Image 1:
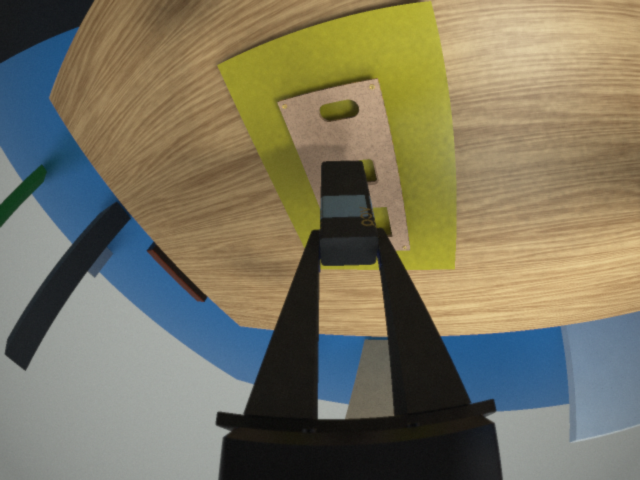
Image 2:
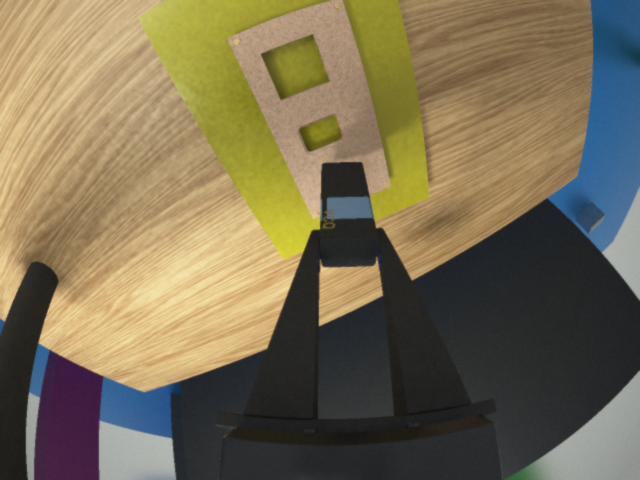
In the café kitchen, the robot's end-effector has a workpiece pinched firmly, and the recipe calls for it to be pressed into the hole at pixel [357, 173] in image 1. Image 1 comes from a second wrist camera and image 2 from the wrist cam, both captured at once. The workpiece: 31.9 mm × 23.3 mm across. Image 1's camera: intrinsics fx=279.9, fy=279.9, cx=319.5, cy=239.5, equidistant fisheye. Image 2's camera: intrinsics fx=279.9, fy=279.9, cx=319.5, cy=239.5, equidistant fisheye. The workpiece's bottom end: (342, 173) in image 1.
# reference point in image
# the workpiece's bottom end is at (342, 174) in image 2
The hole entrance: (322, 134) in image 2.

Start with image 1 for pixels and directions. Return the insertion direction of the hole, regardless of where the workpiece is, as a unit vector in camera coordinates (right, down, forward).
[0.28, -0.71, 0.65]
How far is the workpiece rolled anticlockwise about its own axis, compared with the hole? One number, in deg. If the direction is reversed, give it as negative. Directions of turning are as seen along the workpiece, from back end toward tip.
-15
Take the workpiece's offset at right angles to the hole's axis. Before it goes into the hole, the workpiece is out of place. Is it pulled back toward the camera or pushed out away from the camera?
Pulled back
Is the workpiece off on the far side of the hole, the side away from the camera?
No
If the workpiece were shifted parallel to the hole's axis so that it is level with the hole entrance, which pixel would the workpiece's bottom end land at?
(351, 152)
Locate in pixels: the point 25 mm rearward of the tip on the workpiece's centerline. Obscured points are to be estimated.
(344, 191)
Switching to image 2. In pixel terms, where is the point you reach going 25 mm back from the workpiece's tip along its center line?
(344, 193)
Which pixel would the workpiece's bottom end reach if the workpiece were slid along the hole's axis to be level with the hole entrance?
(329, 155)
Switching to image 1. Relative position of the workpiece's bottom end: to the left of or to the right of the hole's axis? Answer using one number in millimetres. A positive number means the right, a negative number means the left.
-11.6
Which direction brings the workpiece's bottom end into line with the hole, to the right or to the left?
right
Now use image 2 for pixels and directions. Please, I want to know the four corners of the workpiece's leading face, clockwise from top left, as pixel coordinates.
(321, 162), (363, 161), (362, 186), (322, 187)
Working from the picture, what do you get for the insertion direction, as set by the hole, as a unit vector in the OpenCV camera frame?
[-0.25, -0.66, 0.71]
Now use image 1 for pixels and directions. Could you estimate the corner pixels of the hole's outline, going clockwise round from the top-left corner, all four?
(336, 164), (371, 159), (377, 182), (343, 185)
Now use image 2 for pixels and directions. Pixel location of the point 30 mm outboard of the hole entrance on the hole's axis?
(332, 148)
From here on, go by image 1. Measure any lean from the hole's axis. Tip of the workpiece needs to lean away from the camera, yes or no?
No
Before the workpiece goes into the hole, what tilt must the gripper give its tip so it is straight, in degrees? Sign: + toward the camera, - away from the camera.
+6°
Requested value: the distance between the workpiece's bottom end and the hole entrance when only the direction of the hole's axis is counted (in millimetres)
35.8
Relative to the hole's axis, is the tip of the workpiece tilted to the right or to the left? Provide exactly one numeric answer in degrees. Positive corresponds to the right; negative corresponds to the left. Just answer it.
-14
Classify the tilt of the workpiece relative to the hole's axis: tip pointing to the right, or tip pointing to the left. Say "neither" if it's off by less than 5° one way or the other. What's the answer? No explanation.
left
